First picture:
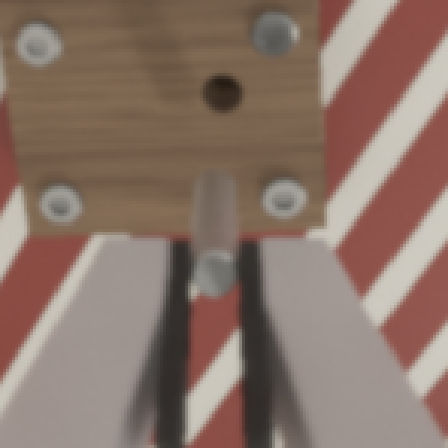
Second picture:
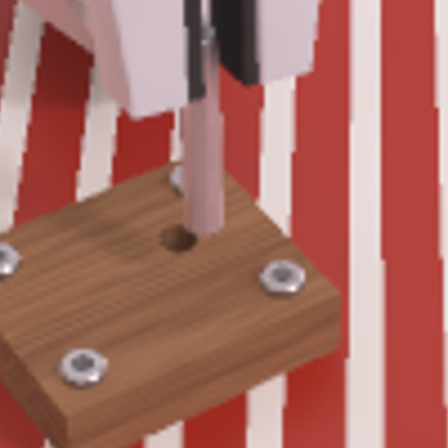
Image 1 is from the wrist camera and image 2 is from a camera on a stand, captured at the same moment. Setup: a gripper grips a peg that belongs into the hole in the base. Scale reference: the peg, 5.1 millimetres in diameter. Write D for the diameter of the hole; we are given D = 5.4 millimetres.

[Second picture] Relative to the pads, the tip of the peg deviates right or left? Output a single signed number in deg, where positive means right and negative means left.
0
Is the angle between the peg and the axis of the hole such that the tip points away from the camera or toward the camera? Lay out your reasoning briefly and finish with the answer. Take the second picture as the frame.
Tip at (203, 226)
10 mm back along its center line: (201, 159)
If it were straight, that would be at (202, 167)
The difference has a component of 9.7 px away from the camera
At about 5.29 px/mm, that's 9.7 / 5.29 = 1.8 mm
Its tail end leans asin(1.8 / 10) = 10° that way, so its tip points toward the camera
=> toward
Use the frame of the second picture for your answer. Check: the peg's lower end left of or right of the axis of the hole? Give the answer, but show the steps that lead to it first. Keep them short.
Tip at (203, 226), hole at (178, 238)
Gap along the axis ≈ 9.4 mm
Pushed straight in, it lands at (205, 278)
Its miss has a component of 25.8 px right
Scale that way ≈ 7.56 px/mm
Offset = 25.8 / 7.56 = 3.4 mm
=> right
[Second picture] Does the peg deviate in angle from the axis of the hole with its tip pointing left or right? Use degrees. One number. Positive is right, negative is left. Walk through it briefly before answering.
Tip at (203, 226)
10 mm back along its center line: (201, 159)
If it were straight, that would be at (202, 167)
The difference has a component of 0.1 px left
At about 7.96 px/mm, that's 0.1 / 7.96 = 0.0 mm
Its tail end leans asin(0.0 / 10) = 0° that way
=> 0
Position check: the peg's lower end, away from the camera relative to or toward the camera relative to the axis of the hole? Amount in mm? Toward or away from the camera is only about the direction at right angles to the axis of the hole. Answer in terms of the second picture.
toward, 7.7 mm
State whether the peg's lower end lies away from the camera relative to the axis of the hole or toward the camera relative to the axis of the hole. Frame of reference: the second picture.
toward
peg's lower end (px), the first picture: (214, 187)
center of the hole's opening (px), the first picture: (222, 93)
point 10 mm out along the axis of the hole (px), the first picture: (216, 128)
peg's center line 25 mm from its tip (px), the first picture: (214, 264)
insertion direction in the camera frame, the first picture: [0.08, -0.39, 0.92]
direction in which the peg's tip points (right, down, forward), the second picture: [-0.01, 0.81, 0.58]
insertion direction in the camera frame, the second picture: [-0.02, 0.69, 0.72]
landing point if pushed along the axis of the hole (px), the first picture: (220, 152)
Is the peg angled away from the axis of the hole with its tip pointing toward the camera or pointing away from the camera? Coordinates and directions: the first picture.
away
